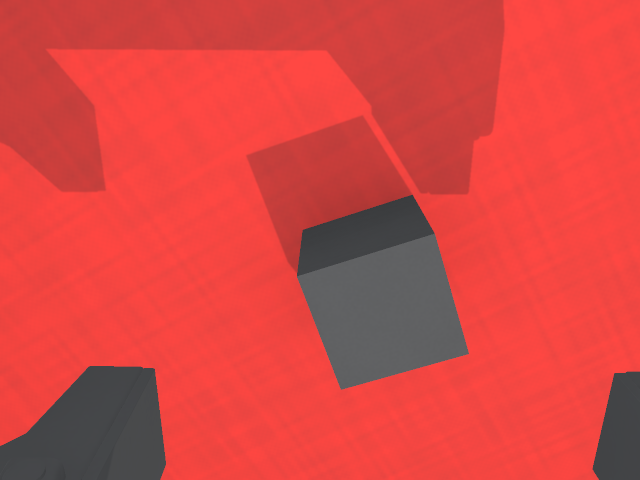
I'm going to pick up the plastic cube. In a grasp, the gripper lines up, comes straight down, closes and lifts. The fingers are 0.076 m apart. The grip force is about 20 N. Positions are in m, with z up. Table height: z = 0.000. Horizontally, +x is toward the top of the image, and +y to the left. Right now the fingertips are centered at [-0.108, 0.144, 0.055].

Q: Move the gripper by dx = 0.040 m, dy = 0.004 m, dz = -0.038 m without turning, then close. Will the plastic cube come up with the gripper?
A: No.
